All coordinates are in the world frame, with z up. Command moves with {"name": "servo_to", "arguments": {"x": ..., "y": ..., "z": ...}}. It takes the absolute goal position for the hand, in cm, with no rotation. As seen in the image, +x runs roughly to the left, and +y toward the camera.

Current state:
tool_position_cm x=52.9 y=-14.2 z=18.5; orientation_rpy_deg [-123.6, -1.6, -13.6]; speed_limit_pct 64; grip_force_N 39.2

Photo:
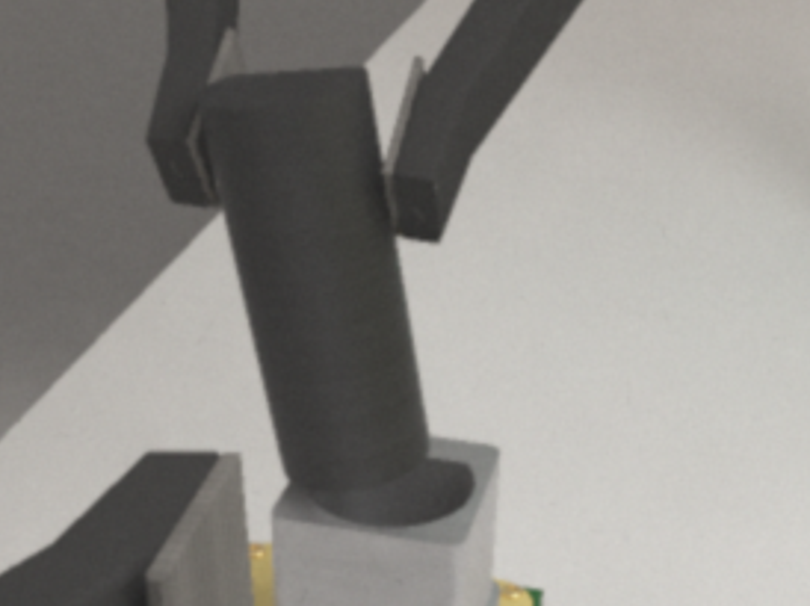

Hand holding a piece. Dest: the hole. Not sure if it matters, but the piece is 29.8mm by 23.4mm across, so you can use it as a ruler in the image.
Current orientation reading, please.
[-123.6, -1.6, -13.6]
